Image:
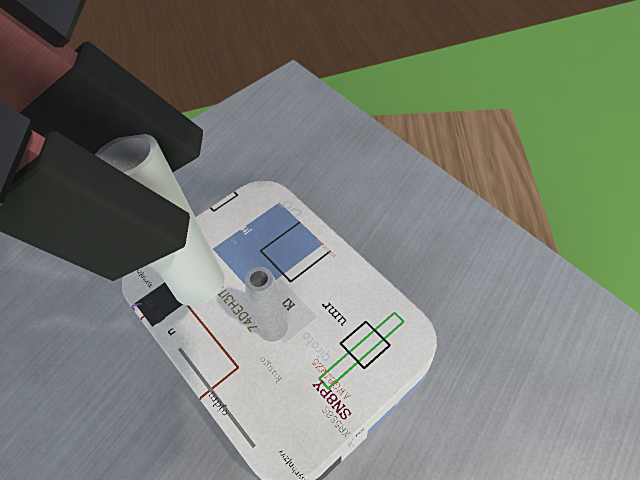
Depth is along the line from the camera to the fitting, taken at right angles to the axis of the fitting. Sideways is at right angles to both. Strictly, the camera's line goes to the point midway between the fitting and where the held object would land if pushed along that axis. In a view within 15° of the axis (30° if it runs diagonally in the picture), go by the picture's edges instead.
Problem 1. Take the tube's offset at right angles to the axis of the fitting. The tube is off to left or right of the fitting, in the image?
Left
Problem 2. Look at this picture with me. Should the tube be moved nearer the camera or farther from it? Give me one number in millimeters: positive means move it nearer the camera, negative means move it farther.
-1 mm
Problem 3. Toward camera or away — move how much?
1 mm away from the camera.
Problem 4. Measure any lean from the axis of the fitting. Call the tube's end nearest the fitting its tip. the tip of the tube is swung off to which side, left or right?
right
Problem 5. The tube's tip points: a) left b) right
b
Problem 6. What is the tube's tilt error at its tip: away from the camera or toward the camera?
The tip is off by 10° toward the camera.
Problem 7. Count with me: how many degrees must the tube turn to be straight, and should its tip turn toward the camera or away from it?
10 degrees, away from the camera.
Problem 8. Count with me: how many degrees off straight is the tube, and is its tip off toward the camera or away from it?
10 degrees, toward the camera.
